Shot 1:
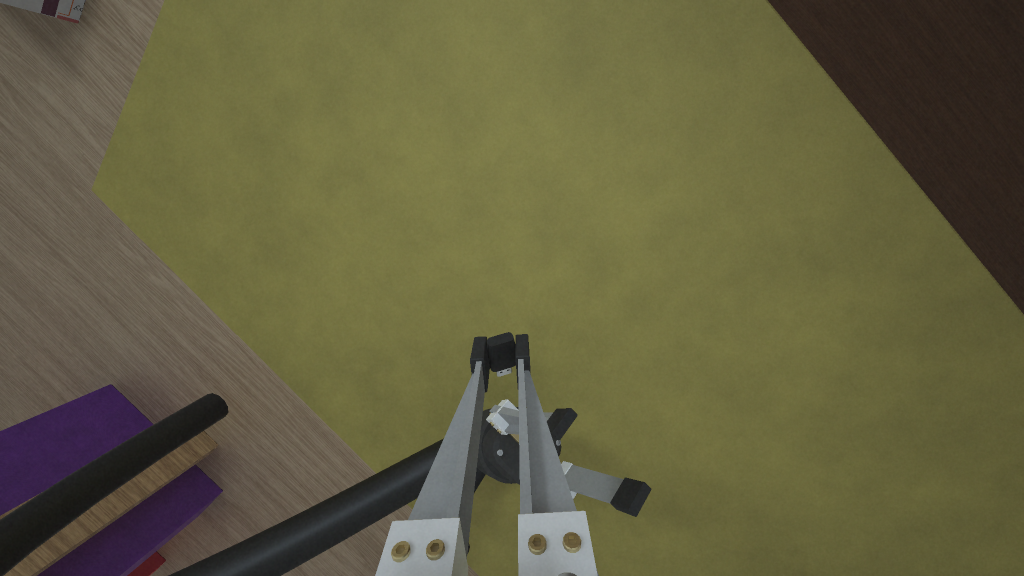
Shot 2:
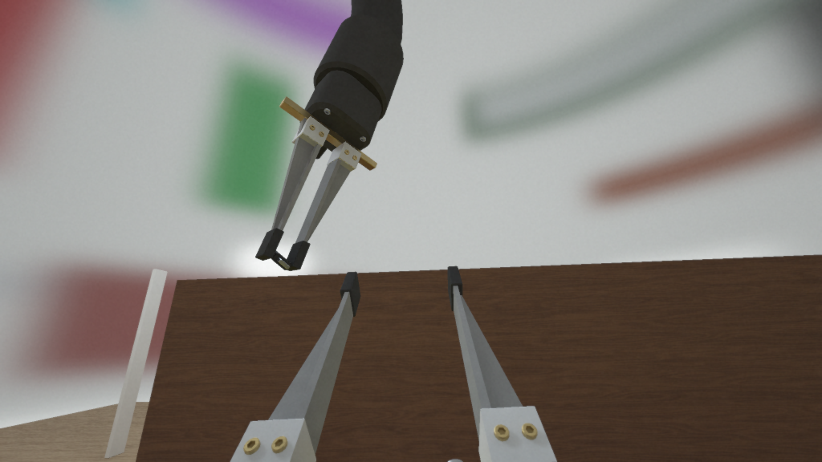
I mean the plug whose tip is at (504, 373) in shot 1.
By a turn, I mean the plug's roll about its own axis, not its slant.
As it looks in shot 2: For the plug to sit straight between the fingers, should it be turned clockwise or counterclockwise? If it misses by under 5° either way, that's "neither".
Counterclockwise
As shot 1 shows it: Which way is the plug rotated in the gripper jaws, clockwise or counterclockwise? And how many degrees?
17° counterclockwise
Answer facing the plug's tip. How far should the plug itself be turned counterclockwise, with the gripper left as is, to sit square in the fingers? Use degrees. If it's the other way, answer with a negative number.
17
